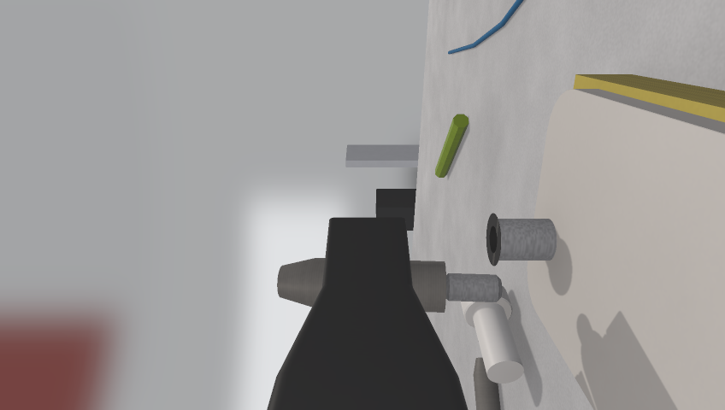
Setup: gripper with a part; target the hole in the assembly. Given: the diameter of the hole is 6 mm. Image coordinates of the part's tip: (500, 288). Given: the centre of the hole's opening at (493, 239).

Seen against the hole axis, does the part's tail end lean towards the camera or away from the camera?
Away

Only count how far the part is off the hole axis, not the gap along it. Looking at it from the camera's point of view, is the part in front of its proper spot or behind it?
front

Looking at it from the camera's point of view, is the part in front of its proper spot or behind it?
front

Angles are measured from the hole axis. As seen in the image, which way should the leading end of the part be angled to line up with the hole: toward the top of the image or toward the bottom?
top

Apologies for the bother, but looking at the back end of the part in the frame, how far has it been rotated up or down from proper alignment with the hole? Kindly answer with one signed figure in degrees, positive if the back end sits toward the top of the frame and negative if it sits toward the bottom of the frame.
+2°
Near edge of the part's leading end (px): (502, 289)
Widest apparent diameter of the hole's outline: 27 px
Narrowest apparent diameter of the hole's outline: 8 px
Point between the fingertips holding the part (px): (367, 261)
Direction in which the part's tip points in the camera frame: [1.00, 0.02, -0.09]
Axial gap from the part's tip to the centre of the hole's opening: 1 mm
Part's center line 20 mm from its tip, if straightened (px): (399, 288)
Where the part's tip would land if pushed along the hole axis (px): (506, 288)
